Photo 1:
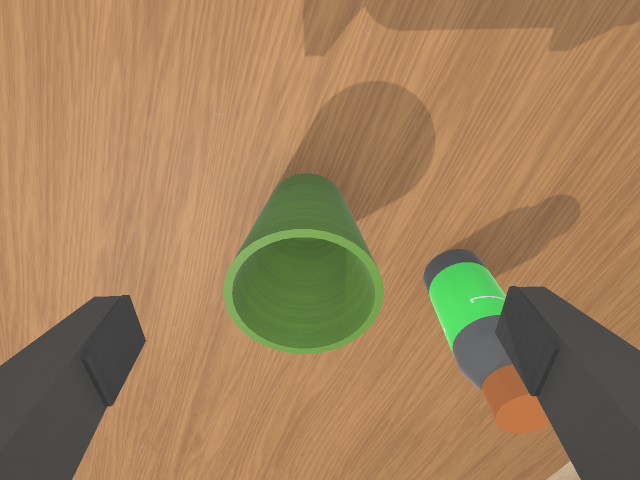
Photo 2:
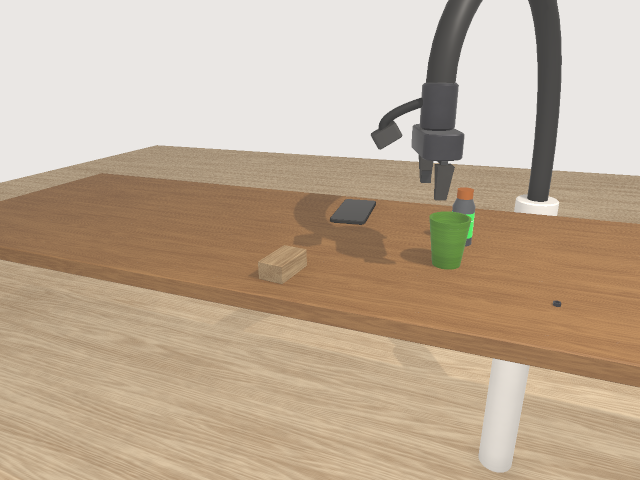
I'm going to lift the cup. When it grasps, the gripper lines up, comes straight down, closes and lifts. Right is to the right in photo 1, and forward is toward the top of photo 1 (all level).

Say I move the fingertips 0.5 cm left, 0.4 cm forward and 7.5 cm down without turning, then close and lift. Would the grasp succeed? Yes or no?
No
